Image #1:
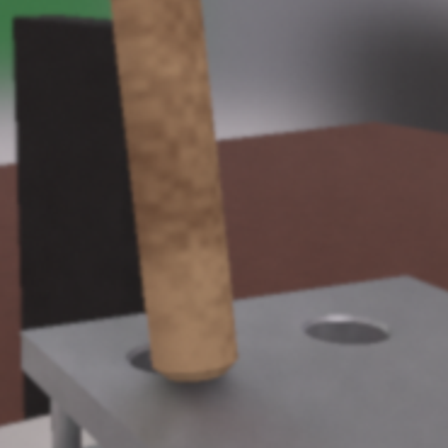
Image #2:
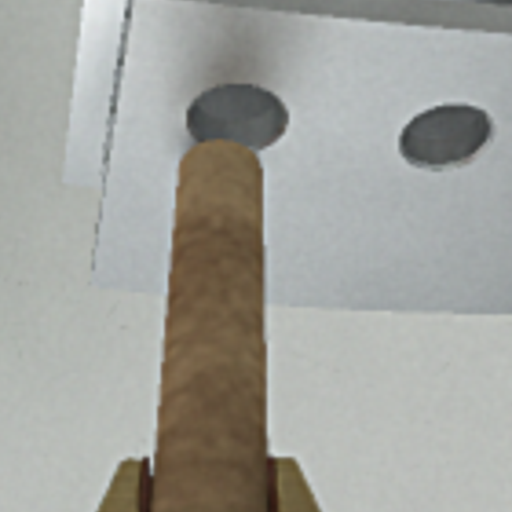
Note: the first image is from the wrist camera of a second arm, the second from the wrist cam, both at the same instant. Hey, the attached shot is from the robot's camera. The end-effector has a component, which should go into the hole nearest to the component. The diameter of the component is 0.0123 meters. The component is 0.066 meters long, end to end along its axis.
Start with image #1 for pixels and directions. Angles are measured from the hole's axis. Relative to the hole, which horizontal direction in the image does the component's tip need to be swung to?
Left
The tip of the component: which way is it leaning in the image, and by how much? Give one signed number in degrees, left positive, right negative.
-7°
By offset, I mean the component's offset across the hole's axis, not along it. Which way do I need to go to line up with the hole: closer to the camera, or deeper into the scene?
Deeper into the scene.
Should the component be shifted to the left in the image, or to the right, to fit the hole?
It should be shifted to the left.
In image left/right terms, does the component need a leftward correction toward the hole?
Yes
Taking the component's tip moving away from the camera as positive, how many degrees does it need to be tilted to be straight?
7°
